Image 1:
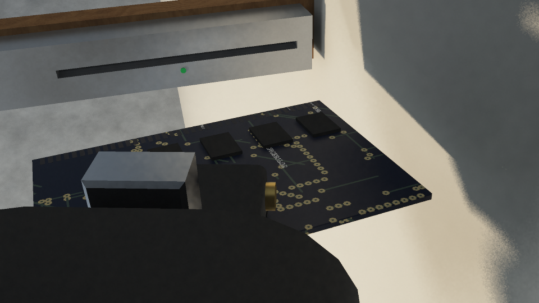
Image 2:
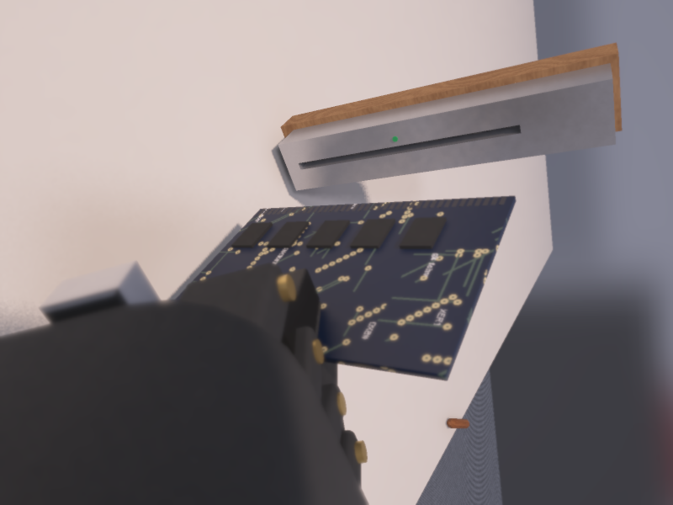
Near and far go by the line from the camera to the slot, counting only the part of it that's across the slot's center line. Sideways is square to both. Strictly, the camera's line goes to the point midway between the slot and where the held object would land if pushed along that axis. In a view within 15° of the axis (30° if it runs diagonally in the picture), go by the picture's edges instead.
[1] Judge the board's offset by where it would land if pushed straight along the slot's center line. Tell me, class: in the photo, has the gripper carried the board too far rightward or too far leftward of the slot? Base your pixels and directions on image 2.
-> It has carried it too far rightward.

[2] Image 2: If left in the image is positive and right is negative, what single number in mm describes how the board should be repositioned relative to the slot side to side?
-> +1.1 mm

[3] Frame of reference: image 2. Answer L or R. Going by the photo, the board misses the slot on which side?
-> R

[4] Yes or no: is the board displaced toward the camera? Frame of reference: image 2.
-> Yes

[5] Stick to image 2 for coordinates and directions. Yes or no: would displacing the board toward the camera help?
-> No

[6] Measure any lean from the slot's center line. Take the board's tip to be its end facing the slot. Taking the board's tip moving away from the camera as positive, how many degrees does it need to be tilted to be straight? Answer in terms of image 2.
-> 7°

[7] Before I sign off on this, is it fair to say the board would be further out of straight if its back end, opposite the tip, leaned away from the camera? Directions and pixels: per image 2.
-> Yes

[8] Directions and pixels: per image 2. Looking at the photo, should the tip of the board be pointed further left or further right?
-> It should be pointed further left.

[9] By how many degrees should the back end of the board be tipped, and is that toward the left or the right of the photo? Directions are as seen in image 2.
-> 3°, toward the right.
